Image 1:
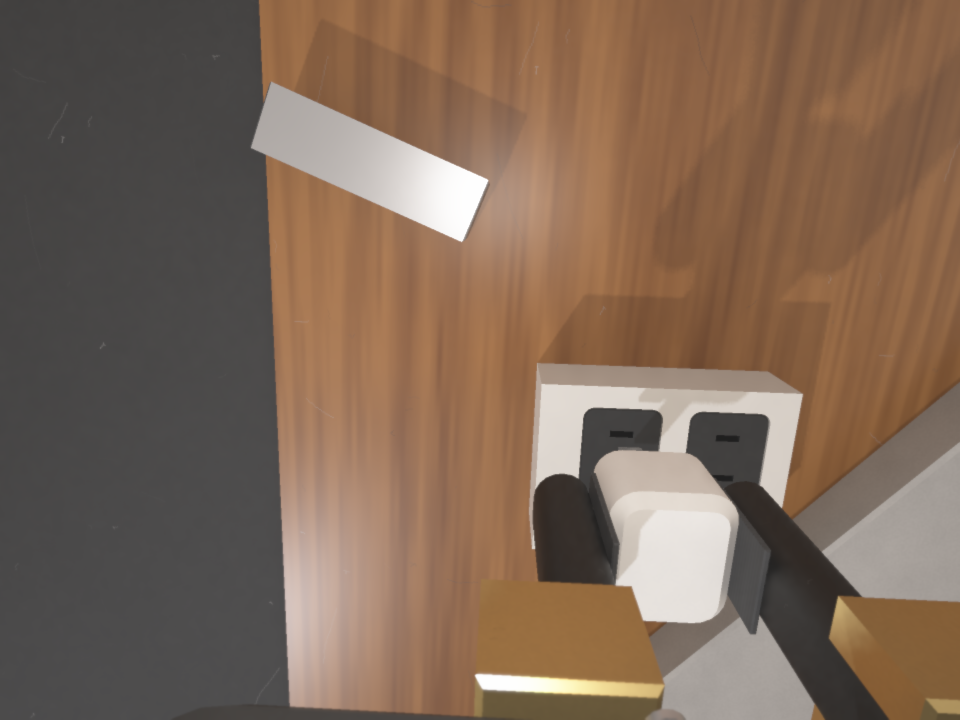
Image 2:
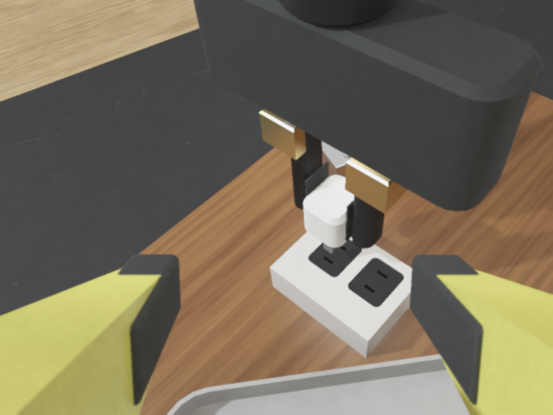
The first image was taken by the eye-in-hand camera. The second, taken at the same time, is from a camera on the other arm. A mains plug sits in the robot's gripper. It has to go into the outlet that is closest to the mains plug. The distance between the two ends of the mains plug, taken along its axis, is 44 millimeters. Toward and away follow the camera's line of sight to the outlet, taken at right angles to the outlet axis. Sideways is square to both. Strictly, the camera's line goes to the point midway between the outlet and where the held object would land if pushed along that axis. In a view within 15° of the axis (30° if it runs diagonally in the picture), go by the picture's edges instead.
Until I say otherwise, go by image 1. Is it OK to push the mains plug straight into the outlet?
Yes. It's lined up and straight, so guide it straight in.
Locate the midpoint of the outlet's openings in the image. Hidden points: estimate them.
[619, 454]
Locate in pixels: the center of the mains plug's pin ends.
[626, 470]
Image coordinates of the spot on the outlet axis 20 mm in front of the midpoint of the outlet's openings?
[634, 486]
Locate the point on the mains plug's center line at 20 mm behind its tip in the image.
[643, 506]
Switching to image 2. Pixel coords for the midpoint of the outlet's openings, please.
[335, 253]
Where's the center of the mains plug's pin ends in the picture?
[335, 243]
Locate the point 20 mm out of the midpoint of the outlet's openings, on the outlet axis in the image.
[335, 234]
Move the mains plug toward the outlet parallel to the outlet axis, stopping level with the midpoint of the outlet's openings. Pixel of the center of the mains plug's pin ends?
[335, 253]
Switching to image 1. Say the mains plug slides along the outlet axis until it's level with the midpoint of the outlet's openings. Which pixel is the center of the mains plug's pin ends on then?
[619, 454]
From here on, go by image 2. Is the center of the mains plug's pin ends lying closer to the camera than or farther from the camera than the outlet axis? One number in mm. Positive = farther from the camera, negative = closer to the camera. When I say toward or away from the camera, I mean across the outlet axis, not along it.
-0.1
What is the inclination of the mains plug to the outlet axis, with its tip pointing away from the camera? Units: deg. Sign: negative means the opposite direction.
0
